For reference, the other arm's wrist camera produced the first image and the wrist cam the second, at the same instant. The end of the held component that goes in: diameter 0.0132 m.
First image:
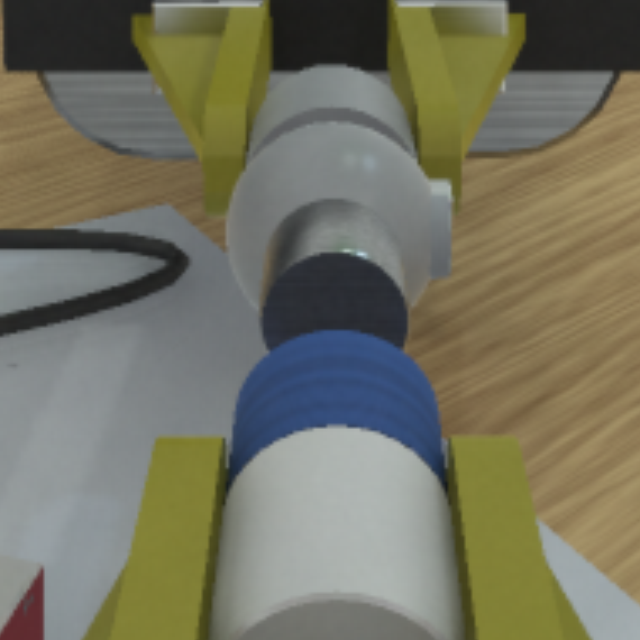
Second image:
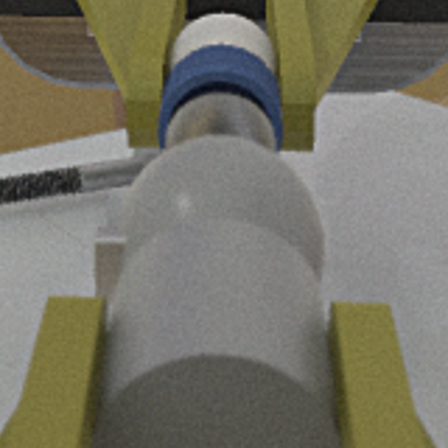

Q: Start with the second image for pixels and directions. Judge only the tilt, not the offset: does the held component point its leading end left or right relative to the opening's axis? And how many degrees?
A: left, 1°
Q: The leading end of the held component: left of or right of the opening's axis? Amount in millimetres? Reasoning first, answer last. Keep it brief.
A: Leading end at [220, 142], opening at [220, 131]
Gap along the axis ≈ 11.6 mm
Pushed straight in, it lands at [221, 112]
Its miss has a component of 0.8 px right
Scale that way ≈ 7.78 px/mm
Offset = 0.8 / 7.78 = 0.1 mm
Answer: right, 0.1 mm
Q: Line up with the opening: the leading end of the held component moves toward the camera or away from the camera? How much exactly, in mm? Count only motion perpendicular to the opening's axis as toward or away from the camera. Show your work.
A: The second image: leading end at [220, 142], opening at [220, 131]
The first image: leading end at [334, 322], opening at [336, 422]
Let g be the gap along the axis, d the offset away from the second image's camera, and s the offset to the right in the second image
s ≈ 0.1 mm
In the second image it looks 1.3 mm out along the axis: 0.32 g + 0.95 d = 1.3
In the first image it looks 8.2 mm out along the axis: 0.52 g - 0.86 d - 0.02 s = 8.2
Solving: g = 11.6 mm, d = -2.5 mm
Answer: away, 2.5 mm
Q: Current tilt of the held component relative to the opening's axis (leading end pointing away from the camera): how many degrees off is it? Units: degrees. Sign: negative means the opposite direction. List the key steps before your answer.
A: Leading end at [220, 142]
50 mm back along its center line: [216, 404]
If it were straight, that would be at [212, 345]
The difference has a component of 60.4 px away from the camera
At about 11.41 px/mm, that's 60.4 / 11.41 = 5.3 mm
Its tail end leans asin(5.3 / 50) = 6° that way, so its leading end points toward the camera
Answer: -6
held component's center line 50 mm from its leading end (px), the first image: [331, 160]
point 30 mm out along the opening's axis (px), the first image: [336, 256]
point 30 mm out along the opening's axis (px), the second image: [216, 223]
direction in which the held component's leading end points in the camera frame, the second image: [0.02, -0.24, 0.97]
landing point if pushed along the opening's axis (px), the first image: [334, 393]
